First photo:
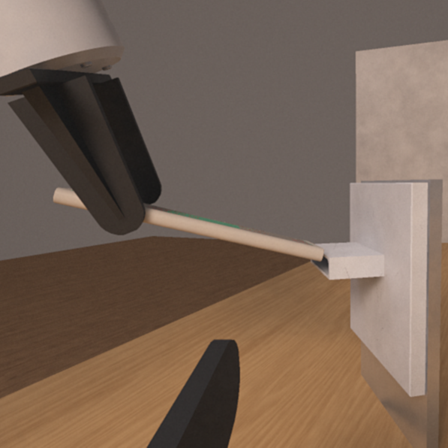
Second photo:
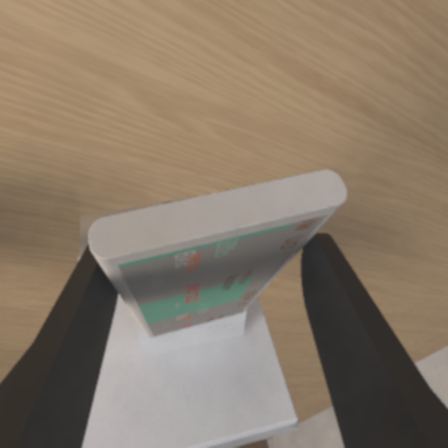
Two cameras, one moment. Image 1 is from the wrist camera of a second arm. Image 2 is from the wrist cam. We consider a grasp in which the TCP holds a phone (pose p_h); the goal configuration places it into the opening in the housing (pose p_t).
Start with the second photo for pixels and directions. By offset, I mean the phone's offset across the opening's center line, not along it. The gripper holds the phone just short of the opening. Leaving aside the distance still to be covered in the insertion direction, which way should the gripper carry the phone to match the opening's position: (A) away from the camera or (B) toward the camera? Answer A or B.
A
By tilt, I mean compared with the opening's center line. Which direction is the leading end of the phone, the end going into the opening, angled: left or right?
left
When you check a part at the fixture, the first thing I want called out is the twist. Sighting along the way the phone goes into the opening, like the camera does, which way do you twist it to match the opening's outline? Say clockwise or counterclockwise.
clockwise
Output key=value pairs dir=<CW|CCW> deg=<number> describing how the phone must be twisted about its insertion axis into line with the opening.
dir=CW deg=2
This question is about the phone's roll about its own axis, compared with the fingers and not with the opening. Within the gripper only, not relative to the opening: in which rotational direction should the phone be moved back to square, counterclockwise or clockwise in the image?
Clockwise
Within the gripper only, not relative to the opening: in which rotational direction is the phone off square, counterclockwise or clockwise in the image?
Counterclockwise
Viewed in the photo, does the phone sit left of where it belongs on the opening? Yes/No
No
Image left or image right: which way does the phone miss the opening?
Image right
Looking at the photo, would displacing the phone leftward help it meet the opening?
Yes
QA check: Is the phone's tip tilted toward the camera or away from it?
The tip is tilted 15° away from the camera.
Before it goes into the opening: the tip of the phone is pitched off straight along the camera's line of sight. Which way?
Away from the lens
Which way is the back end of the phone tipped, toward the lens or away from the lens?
Toward the lens
